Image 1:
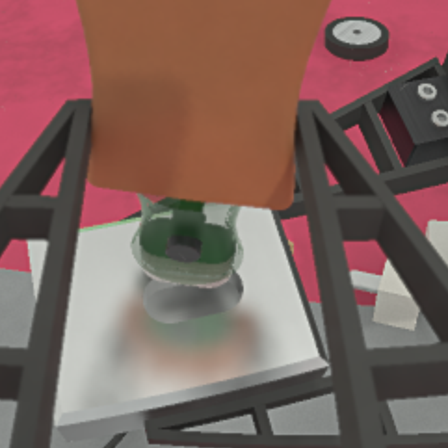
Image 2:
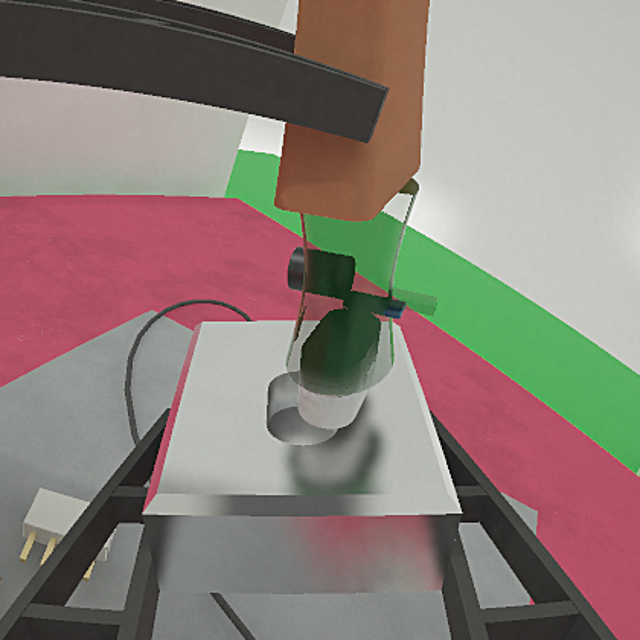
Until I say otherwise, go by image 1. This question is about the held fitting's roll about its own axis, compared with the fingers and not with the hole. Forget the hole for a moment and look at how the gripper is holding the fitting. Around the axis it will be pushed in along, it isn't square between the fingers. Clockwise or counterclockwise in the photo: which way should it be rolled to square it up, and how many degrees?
counterclockwise, 8 degrees

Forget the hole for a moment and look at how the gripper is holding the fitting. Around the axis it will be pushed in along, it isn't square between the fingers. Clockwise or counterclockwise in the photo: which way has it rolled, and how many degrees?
clockwise, 8 degrees

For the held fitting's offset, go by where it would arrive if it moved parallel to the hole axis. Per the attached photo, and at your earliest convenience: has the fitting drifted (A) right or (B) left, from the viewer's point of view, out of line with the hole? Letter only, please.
B

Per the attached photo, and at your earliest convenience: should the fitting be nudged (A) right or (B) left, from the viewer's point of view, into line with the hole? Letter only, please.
A

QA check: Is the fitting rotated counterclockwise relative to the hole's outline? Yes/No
No

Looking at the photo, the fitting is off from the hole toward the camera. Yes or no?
No

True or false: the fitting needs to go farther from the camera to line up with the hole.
False

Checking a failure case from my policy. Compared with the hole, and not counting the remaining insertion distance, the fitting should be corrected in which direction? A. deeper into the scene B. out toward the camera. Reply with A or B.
B

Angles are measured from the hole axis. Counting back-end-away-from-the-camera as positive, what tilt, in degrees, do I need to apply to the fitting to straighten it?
-3 degrees

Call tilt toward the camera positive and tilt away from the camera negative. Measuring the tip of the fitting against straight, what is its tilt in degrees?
+3°
